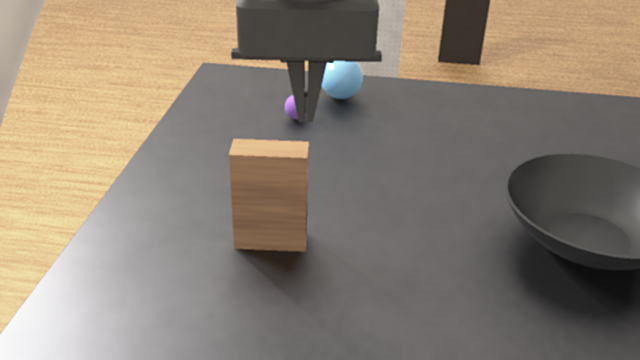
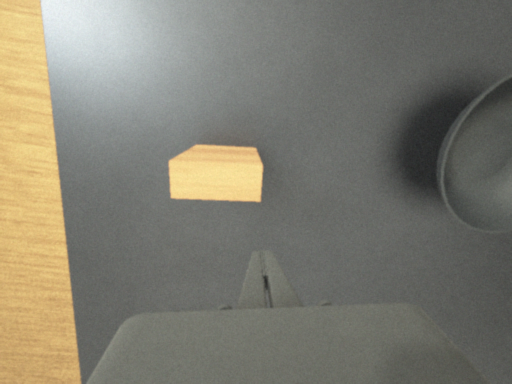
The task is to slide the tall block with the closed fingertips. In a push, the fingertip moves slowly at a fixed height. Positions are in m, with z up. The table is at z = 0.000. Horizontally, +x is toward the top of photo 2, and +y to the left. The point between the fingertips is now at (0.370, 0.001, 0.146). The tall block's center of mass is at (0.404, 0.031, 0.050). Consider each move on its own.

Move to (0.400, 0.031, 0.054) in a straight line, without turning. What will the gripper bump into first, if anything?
The tall block

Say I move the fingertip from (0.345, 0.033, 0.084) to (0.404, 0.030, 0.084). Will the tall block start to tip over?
Yes

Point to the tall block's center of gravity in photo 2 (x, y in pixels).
(222, 167)
